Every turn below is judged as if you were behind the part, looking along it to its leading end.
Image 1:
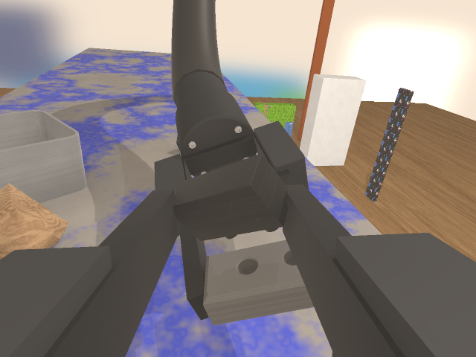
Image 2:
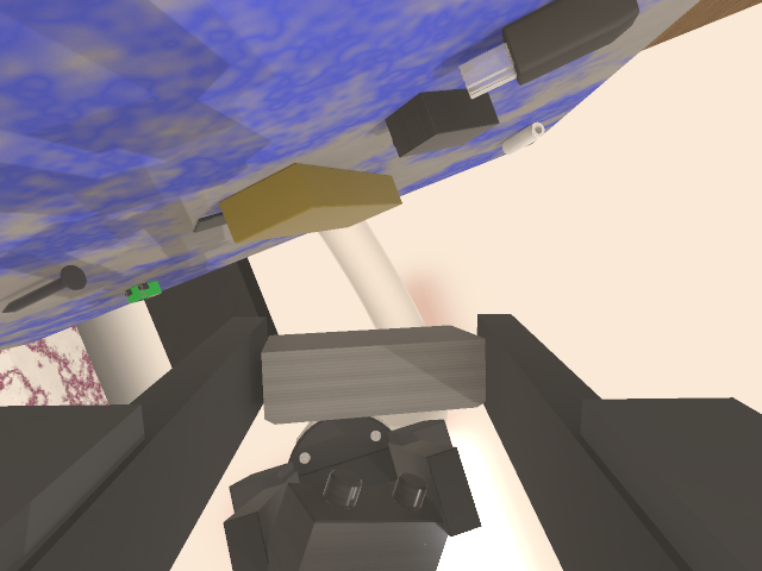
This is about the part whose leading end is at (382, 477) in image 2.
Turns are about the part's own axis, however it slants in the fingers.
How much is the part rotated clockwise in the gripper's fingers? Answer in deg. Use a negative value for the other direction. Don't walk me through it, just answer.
+22
